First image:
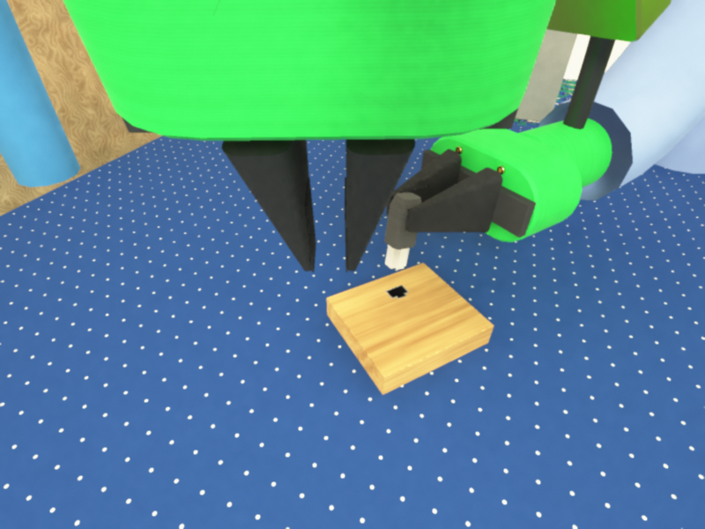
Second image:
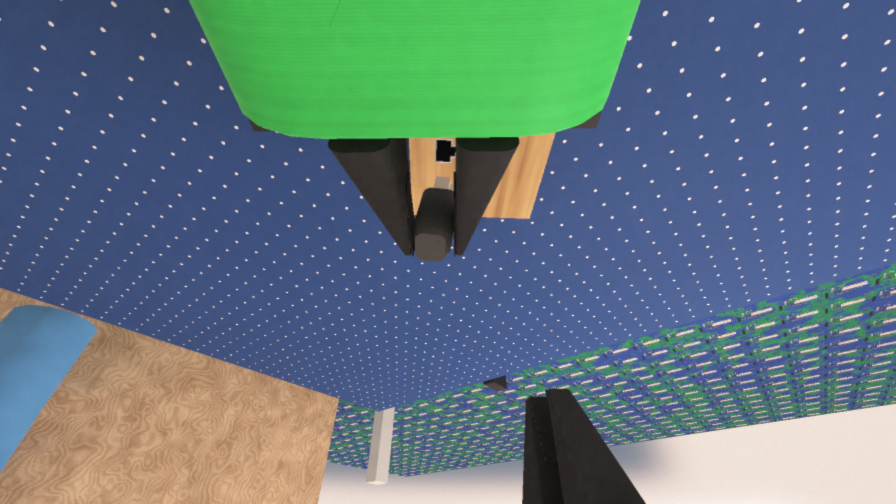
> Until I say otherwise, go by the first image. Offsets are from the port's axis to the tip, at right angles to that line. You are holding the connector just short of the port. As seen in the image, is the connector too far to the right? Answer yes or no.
No
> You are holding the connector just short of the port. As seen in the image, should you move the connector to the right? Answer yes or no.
Yes
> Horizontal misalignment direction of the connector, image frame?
left
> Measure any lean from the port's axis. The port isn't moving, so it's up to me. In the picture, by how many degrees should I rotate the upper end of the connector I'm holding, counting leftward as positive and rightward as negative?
4°
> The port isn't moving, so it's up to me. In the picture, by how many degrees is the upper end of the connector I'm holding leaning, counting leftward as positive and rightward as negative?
-4°
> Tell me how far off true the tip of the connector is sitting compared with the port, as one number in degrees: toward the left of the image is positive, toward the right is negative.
4°
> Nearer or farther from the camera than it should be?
nearer
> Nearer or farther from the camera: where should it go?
farther
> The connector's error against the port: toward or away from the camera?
Toward
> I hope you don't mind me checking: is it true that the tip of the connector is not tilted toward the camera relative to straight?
No
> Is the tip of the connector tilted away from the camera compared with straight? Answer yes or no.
no
